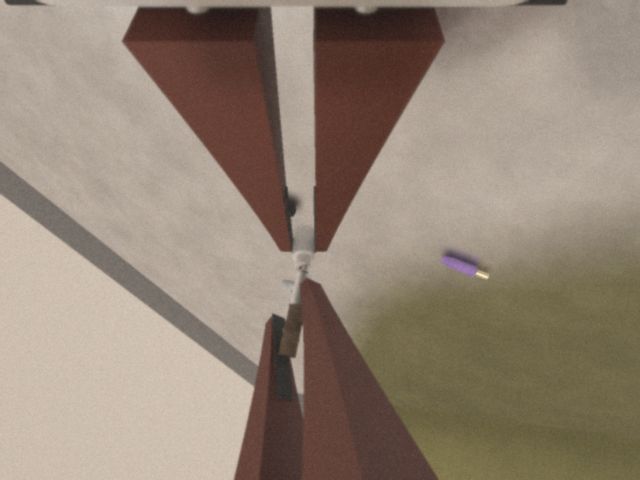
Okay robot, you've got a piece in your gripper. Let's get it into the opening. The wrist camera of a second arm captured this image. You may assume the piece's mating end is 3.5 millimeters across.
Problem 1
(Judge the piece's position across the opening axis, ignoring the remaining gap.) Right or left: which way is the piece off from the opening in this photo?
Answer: It's off to the right.

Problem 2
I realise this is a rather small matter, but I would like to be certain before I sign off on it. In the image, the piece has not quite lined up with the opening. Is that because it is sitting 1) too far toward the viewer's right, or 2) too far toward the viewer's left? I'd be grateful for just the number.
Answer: 1

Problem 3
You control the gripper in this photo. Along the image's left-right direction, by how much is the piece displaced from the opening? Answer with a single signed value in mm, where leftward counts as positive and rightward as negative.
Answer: -1.4 mm

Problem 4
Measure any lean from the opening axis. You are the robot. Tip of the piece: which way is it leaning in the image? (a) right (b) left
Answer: a

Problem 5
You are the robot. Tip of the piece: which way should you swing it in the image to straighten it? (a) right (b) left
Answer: b

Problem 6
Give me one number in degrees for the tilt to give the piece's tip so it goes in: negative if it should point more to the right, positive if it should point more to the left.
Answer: +10°

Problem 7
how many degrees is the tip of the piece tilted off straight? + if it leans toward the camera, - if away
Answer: +17°

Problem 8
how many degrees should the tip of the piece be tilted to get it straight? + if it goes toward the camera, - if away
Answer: -17°

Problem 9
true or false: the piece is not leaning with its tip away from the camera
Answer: true

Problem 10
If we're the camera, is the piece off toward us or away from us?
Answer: toward us

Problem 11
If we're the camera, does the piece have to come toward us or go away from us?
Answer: away from us

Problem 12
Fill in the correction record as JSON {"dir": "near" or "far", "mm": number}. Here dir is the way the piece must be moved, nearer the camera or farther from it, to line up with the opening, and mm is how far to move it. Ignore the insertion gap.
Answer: {"dir": "far", "mm": 2.4}
